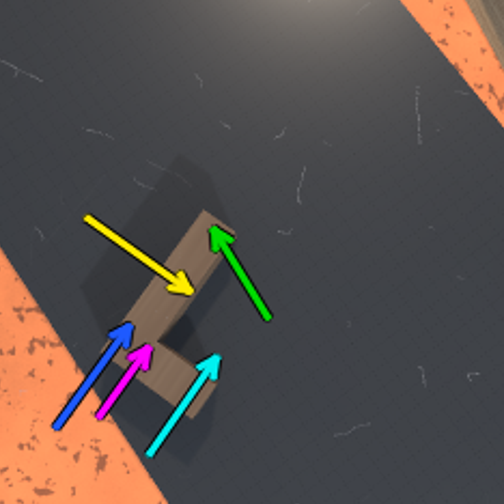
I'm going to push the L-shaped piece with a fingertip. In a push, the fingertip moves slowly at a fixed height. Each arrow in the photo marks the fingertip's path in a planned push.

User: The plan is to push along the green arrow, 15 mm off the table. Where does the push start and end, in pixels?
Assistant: From (267, 317) to (214, 230)

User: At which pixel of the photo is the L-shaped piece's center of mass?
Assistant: (173, 317)

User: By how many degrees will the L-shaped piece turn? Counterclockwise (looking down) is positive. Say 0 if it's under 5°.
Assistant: 17
